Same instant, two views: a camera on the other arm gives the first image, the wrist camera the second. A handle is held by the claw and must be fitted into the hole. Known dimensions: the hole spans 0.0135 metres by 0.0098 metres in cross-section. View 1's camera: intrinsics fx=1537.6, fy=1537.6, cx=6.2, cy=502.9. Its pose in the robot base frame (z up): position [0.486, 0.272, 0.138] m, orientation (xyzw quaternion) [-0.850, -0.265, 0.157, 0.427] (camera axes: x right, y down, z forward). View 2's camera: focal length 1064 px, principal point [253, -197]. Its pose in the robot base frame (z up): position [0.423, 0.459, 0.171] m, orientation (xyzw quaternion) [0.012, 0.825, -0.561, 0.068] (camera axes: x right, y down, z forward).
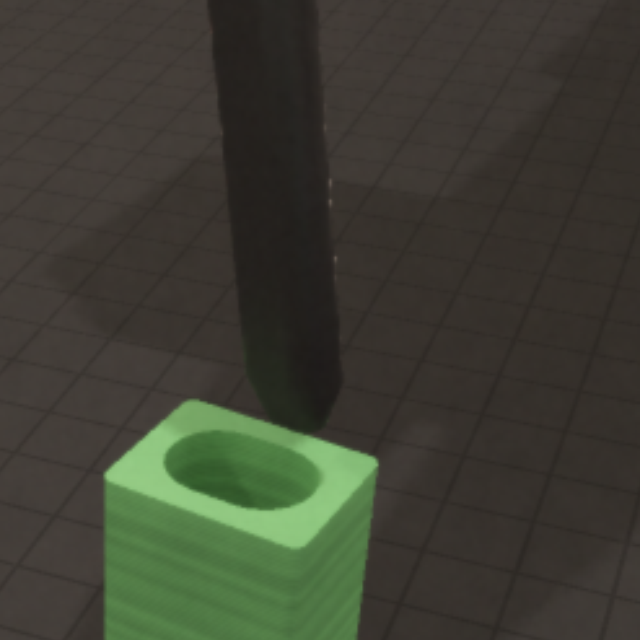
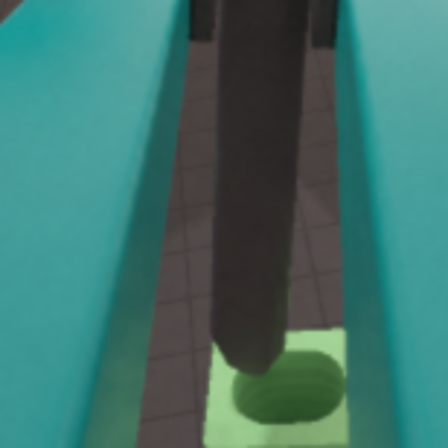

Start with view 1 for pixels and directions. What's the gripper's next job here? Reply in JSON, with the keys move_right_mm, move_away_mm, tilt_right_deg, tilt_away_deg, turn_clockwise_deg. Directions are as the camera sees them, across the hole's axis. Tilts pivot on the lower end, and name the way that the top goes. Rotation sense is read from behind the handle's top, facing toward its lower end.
{"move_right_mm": -4.3, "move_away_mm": 0.6, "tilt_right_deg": 8, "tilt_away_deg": -5, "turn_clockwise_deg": -21}
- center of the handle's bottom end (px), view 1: [297, 420]
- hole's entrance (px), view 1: [240, 468]
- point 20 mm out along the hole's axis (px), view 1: [253, 254]
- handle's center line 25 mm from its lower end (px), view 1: [271, 120]
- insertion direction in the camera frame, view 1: [0.04, 0.81, 0.59]
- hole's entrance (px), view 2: [288, 385]
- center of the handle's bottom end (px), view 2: [246, 361]
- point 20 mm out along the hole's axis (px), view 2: [268, 252]
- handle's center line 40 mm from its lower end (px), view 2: [260, 67]
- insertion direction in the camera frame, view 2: [0.13, 0.92, 0.36]
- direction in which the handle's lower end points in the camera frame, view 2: [-0.04, 0.92, 0.38]
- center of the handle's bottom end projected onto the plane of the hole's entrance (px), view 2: [252, 397]
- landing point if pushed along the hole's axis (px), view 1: [292, 476]
